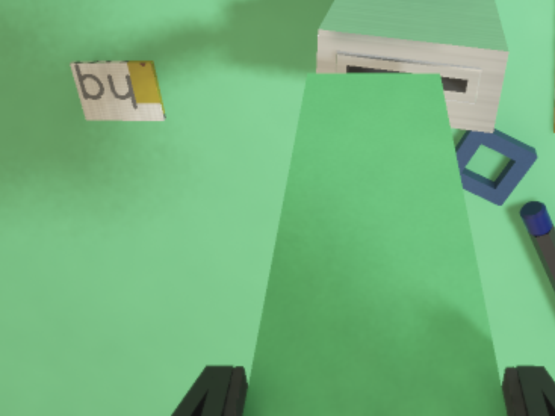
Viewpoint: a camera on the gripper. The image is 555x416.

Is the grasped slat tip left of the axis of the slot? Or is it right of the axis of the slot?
left
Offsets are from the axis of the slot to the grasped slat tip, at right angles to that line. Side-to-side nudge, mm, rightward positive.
8 mm
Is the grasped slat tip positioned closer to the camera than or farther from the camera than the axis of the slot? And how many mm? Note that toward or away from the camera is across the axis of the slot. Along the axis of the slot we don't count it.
4 mm closer
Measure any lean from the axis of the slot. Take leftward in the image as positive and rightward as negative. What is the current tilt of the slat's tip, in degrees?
7°
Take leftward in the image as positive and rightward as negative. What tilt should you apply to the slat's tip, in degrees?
-7°
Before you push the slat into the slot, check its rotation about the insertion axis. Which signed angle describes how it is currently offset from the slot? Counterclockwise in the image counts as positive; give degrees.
+5°
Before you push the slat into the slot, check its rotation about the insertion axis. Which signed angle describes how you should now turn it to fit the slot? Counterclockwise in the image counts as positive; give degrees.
-5°
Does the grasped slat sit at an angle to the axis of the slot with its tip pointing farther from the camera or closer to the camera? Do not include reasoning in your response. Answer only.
closer
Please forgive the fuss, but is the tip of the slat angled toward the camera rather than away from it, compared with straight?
Yes
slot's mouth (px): (406, 79)
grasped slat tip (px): (373, 79)
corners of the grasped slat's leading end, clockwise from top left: (307, 73), (439, 72), (439, 85), (308, 85)
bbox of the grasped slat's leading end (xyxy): [307, 72, 439, 85]
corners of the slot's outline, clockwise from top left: (346, 65), (468, 79), (465, 93), (345, 78)
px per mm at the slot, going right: 3.9
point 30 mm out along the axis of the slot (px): (397, 141)
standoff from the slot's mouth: 12 mm
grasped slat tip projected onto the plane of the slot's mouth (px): (378, 57)
